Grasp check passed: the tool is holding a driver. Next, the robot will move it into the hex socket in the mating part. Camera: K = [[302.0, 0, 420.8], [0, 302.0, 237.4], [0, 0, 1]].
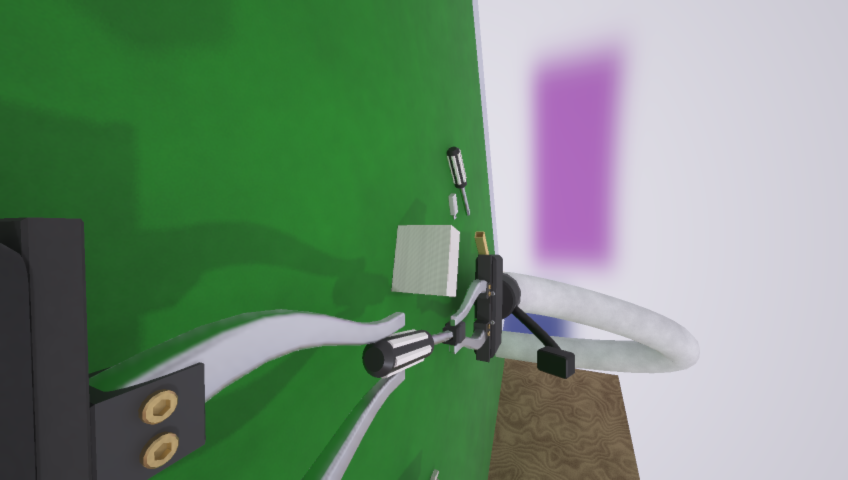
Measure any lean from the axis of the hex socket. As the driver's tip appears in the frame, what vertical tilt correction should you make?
Tip tilted up
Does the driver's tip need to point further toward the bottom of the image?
No
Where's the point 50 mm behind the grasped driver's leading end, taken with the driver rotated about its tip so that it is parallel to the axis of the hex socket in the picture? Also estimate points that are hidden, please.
[423, 356]
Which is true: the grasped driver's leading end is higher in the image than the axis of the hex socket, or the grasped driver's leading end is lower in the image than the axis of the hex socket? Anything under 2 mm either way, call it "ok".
higher
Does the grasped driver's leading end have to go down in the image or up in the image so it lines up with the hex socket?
down
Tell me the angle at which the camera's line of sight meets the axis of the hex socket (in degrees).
24.7°
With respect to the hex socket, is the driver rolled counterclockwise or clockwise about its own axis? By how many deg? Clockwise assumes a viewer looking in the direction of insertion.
Unclear from this view: somewhere between 8.0° counterclockwise and 38.0° counterclockwise. I'd look again from closer, or from another side.
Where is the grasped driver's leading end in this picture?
[449, 334]
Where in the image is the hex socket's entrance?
[449, 336]
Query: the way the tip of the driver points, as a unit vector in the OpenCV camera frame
[0.39, 0.19, 0.90]
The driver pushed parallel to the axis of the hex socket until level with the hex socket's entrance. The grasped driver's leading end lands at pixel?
[454, 330]
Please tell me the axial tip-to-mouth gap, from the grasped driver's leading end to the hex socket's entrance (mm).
13.1 mm
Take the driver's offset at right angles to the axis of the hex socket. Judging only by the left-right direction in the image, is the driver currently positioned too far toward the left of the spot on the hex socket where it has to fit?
No
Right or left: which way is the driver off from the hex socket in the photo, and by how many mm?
Right, 4.4 mm
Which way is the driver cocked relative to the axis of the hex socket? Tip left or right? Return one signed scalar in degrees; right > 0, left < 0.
-0.5
